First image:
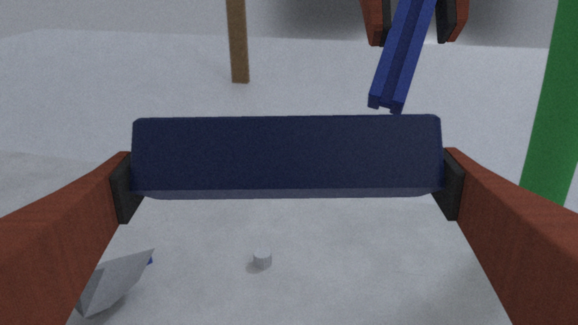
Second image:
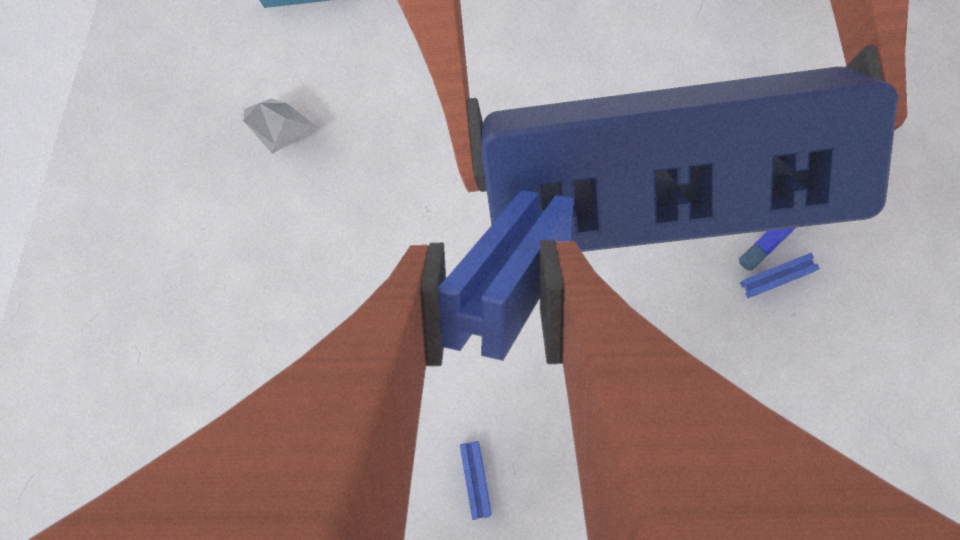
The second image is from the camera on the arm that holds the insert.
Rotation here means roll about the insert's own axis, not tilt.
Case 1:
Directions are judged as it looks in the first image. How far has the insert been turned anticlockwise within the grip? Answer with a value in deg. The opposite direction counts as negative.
2

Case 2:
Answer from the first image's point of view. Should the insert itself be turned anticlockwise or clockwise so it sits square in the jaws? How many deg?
clockwise, 2°

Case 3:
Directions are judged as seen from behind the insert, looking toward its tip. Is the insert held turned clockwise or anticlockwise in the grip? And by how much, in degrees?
clockwise, 2°
